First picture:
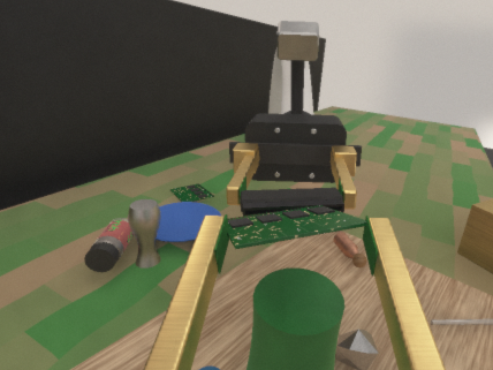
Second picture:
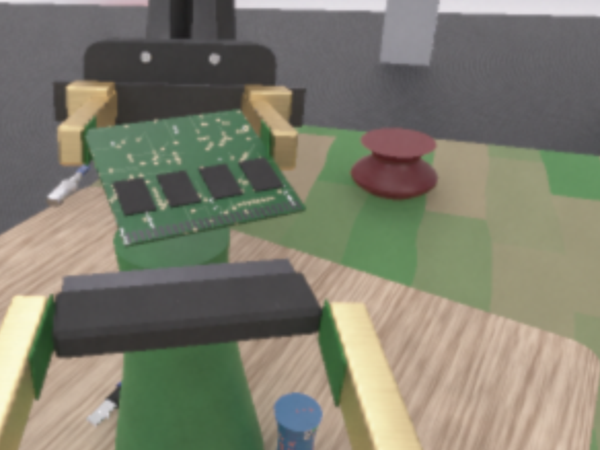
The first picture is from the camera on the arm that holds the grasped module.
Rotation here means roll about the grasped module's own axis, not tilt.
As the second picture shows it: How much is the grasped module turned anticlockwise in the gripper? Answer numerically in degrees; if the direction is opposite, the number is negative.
-5
